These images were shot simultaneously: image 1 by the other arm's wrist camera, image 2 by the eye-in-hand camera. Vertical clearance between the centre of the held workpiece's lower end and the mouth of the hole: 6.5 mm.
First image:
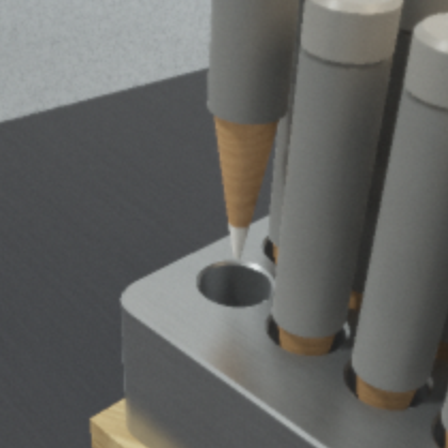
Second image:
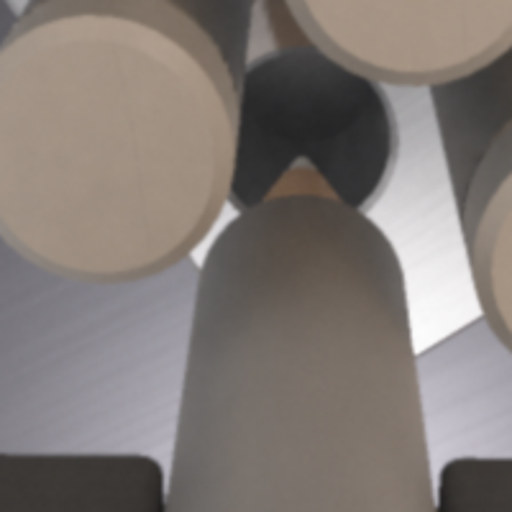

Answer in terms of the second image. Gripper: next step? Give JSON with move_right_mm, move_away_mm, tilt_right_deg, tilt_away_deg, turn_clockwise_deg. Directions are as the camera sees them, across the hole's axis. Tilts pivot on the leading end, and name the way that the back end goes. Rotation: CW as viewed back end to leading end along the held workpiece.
{"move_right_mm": 0.1, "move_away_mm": 0.0, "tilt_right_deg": 0, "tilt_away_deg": 0, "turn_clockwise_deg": 0}
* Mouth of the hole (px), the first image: (235, 283)
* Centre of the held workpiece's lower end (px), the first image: (237, 256)
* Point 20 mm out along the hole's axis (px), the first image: (241, 198)
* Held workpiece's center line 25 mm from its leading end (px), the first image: (245, 143)
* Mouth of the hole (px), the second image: (303, 144)
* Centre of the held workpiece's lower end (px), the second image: (302, 165)
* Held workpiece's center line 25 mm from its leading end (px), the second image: (301, 262)
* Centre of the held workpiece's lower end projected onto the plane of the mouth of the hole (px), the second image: (302, 144)
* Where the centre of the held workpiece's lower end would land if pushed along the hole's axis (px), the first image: (235, 282)
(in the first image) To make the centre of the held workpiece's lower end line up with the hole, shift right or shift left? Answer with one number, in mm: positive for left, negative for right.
-0.1
